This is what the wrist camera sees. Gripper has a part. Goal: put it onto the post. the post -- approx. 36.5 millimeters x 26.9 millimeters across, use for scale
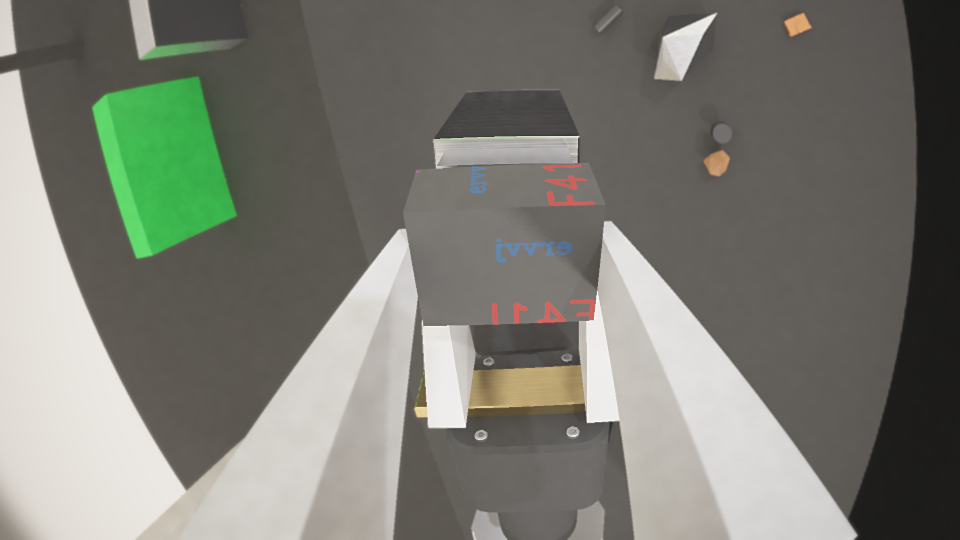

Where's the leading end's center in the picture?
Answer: [504, 221]

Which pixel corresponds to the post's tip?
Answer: [506, 210]

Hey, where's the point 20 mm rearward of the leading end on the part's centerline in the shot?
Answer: [506, 268]

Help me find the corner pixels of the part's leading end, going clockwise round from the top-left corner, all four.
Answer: [416, 169], [588, 162], [581, 268], [431, 274]

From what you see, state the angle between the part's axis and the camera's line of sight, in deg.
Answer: 31.2 deg

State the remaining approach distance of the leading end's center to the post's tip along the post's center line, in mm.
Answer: 10 mm

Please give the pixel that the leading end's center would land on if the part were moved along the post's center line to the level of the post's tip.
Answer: [506, 207]

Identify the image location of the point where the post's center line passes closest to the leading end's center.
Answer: [504, 225]

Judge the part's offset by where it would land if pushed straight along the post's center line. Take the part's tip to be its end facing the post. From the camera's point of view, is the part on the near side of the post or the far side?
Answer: The near side.

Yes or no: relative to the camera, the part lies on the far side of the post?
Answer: No

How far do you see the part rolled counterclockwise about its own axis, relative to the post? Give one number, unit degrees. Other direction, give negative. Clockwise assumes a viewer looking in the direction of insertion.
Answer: 0.0

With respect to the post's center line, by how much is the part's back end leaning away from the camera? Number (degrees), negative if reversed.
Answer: 6.5
